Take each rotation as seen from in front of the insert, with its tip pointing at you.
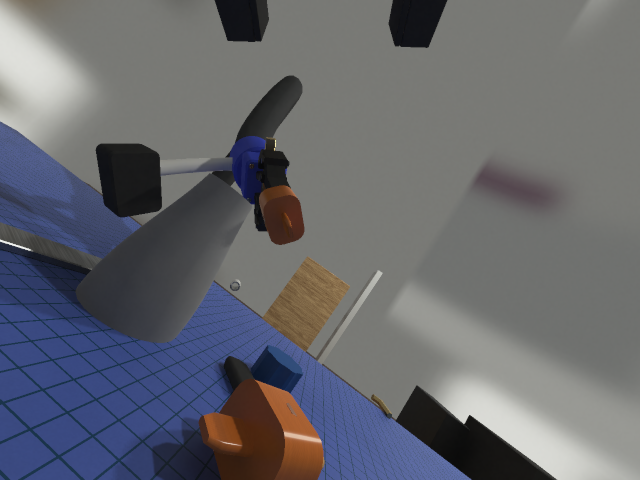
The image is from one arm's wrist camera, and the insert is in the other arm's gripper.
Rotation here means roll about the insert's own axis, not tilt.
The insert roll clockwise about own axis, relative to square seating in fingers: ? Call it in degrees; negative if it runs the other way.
-18.0
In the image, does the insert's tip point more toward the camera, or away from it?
toward
